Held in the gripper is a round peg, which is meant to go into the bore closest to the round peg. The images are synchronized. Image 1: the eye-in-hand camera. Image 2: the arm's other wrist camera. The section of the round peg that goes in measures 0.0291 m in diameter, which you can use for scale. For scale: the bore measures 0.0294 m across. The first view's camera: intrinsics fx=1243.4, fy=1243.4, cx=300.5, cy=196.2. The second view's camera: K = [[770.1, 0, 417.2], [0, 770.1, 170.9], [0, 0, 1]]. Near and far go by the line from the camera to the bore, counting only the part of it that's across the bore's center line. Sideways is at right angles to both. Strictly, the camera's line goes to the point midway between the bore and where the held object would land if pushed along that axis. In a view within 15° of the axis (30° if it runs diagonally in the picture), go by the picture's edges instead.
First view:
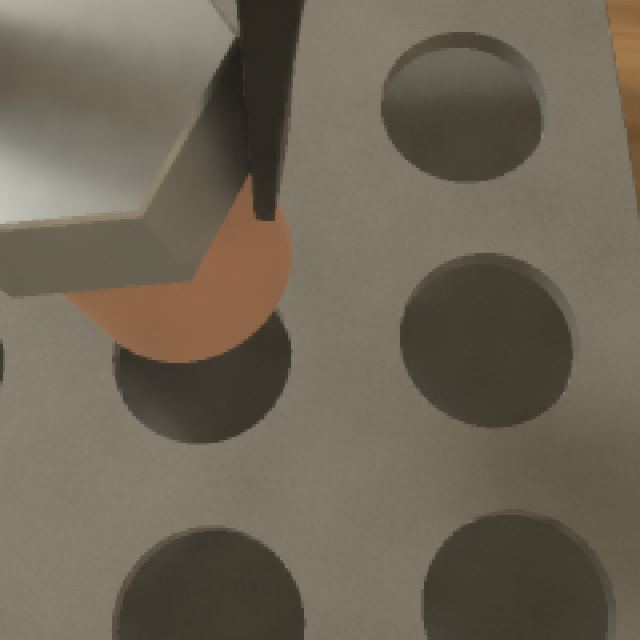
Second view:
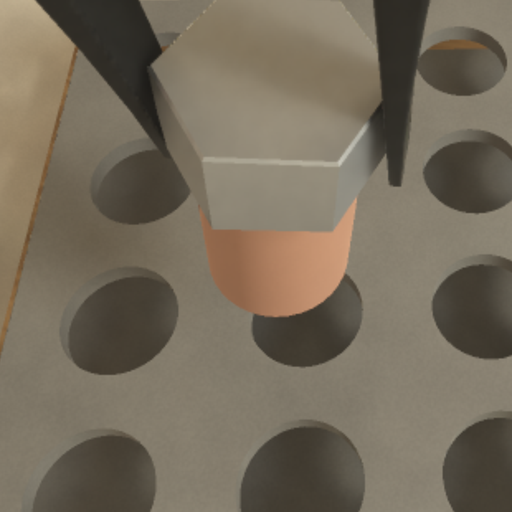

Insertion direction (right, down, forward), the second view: [-0.02, 0.55, 0.84]
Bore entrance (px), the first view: (201, 354)
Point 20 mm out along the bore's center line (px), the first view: (188, 321)
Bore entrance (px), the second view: (305, 311)
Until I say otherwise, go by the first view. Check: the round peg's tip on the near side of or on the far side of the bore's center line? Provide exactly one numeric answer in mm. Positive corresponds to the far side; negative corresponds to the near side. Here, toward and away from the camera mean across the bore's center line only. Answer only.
2.6
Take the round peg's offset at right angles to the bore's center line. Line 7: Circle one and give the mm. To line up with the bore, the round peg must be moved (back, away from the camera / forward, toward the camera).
Forward, toward the camera, 2.6 mm
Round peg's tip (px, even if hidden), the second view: (279, 256)
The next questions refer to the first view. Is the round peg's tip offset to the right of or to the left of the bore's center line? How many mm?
2.9 mm right
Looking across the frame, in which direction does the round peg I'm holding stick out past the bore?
To the right.
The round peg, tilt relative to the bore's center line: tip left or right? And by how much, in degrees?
6.4° right
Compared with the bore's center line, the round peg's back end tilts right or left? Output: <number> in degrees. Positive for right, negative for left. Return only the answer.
-6.4
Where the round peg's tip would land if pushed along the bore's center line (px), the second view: (297, 324)
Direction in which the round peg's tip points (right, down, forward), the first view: [0.14, 0.35, 0.92]
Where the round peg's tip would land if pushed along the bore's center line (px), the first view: (213, 333)
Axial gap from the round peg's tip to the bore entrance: 37.9 mm
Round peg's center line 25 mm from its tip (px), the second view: (278, 195)
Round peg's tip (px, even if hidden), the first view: (188, 261)
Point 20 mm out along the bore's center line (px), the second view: (297, 278)
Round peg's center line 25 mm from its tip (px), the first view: (140, 196)
